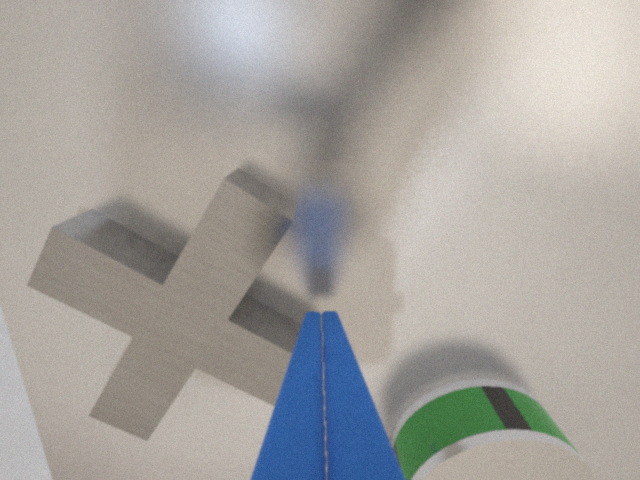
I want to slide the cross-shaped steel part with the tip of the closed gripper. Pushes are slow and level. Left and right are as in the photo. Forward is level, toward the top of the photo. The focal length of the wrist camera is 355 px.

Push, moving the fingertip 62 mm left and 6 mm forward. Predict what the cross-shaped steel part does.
It slides along with almost no turn.

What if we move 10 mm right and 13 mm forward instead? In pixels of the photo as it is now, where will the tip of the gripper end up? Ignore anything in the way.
(346, 298)
